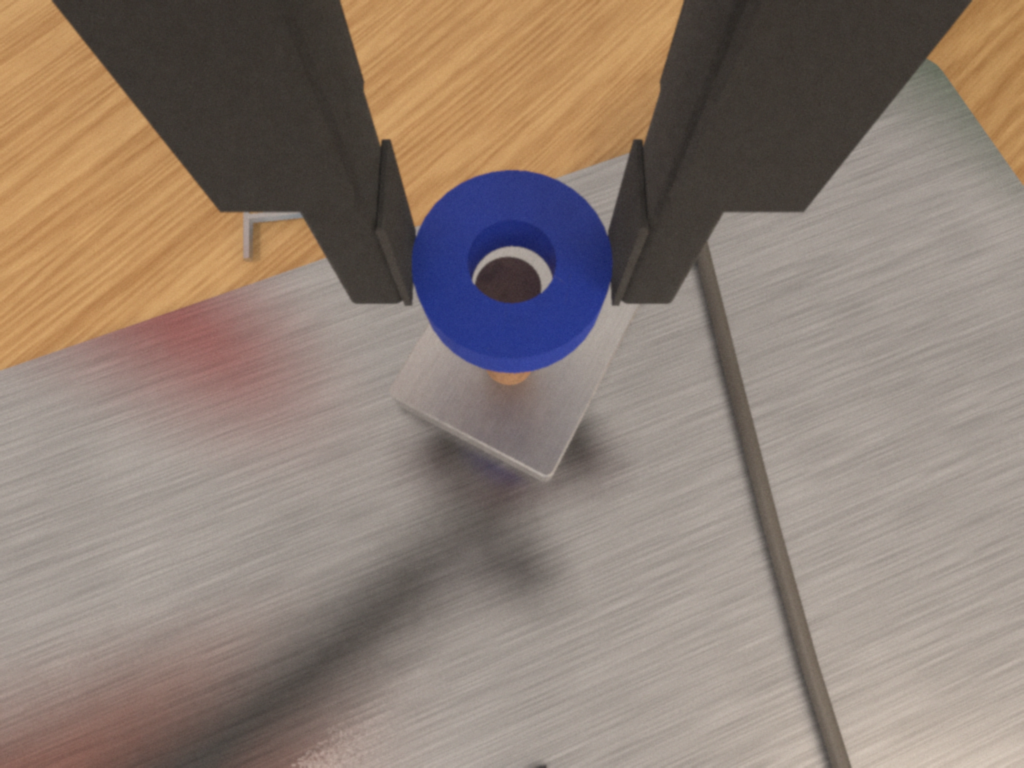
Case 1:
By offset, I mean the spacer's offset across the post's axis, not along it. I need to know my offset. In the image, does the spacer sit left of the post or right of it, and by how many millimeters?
Right of it, 1.2 mm

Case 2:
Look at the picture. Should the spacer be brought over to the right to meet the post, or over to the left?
left

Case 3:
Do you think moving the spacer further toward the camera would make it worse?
Yes

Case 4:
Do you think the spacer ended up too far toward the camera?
Yes

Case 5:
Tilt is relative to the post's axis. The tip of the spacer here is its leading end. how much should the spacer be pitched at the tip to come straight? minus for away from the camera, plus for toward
+4°

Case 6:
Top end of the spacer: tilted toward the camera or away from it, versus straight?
Toward

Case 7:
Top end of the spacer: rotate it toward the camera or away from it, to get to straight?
Away
